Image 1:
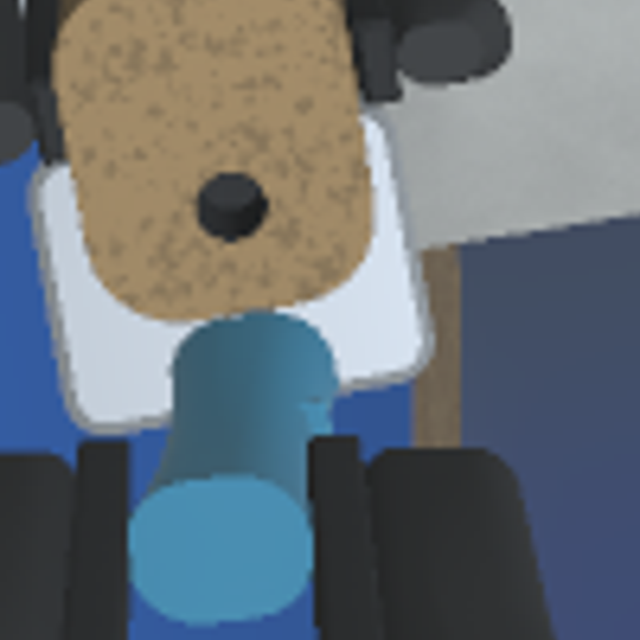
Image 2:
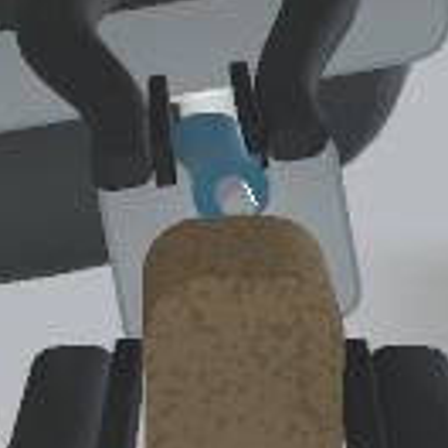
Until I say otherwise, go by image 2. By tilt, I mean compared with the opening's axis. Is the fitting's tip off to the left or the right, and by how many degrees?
The right, 5.2°
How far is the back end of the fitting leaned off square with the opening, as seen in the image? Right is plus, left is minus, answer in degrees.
-5.2°
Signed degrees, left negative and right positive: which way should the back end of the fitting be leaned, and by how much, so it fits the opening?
+5.2°
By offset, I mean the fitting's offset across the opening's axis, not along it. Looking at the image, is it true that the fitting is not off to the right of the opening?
No
